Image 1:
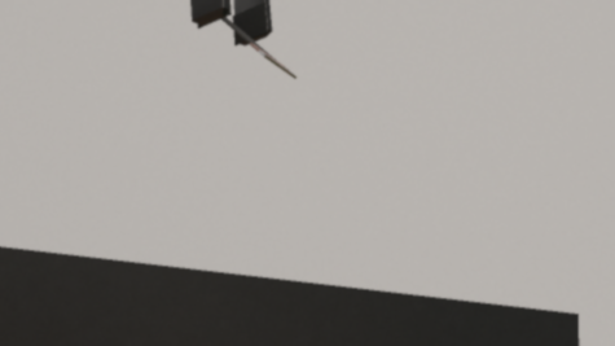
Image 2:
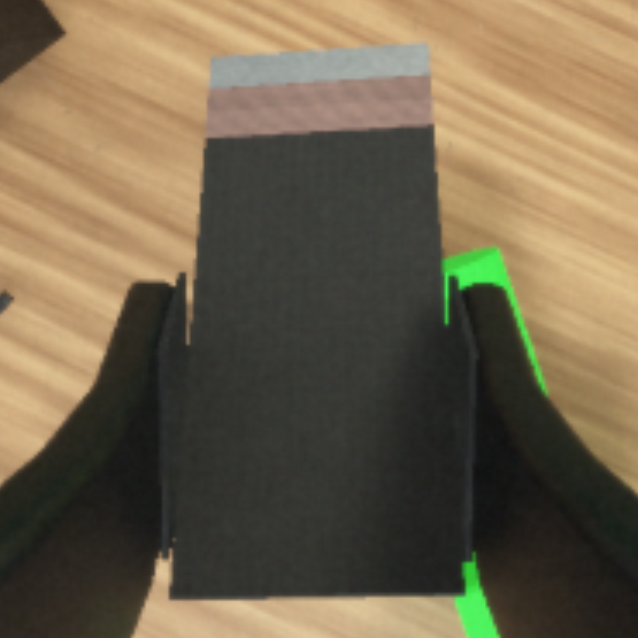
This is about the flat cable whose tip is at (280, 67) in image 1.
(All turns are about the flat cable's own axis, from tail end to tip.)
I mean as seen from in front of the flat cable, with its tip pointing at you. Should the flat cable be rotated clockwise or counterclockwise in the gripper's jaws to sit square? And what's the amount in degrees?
Counterclockwise, 6.9 deg
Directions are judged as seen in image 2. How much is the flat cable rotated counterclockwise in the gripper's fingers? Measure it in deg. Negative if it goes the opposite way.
6.9
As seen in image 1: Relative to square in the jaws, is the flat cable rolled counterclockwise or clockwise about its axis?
Clockwise
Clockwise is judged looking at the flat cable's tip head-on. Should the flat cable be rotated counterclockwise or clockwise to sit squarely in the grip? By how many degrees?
Counterclockwise, 6.9 deg
